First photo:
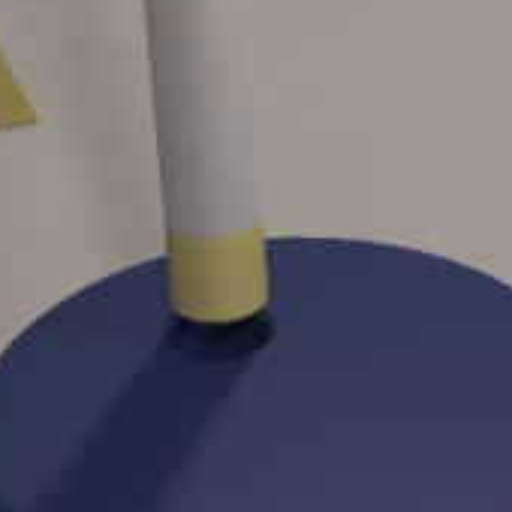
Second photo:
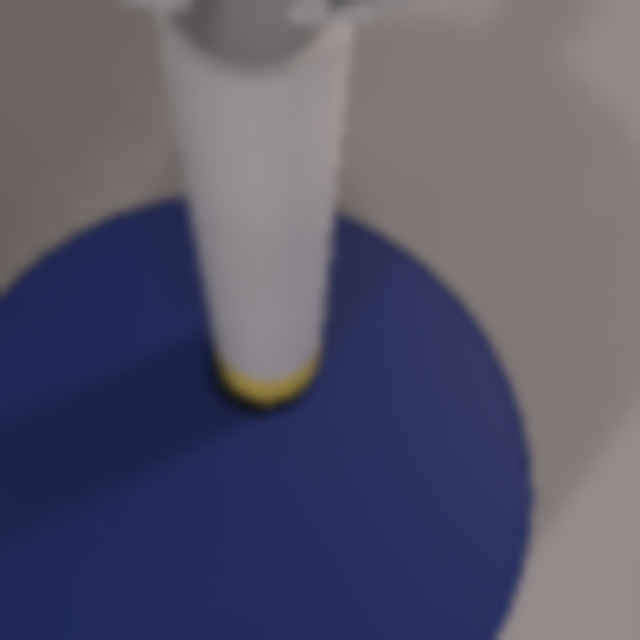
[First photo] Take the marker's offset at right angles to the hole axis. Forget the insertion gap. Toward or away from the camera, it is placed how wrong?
Too far away from the camera
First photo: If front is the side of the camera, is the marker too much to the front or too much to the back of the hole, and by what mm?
Too much to the back, 1.3 mm.
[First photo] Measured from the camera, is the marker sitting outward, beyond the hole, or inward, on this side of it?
Outward
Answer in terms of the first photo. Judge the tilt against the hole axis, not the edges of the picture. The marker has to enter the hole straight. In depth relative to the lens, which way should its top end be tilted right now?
Toward the lens
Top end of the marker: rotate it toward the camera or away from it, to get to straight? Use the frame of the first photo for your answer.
Toward
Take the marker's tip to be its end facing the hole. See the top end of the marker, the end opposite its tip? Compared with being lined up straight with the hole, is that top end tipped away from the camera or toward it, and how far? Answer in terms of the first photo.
Away from the camera, 4 degrees.
